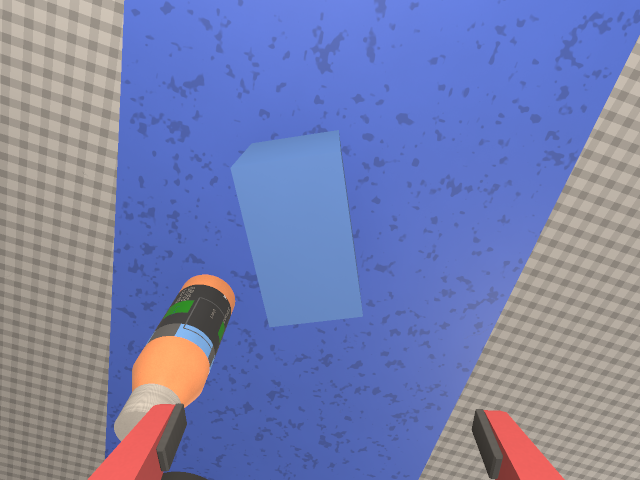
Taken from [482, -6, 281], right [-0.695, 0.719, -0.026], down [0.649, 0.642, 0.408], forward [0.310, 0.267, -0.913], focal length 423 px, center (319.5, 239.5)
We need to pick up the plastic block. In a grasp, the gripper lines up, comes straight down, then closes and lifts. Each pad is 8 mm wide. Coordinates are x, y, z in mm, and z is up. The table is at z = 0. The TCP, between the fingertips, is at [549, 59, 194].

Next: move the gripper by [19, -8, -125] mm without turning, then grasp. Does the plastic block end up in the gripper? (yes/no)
no

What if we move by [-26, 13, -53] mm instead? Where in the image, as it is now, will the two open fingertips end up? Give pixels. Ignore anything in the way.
[297, 287] and [506, 290]

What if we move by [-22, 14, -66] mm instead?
[293, 279] and [487, 281]

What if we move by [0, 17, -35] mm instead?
[254, 363] and [473, 367]
